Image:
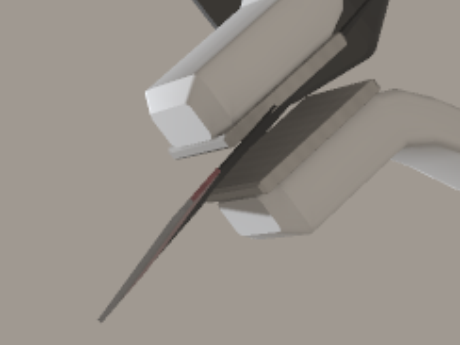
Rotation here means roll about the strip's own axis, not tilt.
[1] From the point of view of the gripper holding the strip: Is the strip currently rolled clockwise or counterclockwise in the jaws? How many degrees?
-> clockwise, 20°

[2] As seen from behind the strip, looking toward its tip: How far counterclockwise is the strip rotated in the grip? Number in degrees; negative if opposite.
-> -20

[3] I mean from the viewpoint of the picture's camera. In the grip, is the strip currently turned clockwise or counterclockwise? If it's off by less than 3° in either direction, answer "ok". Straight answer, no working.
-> counterclockwise

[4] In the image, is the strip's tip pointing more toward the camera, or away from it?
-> toward
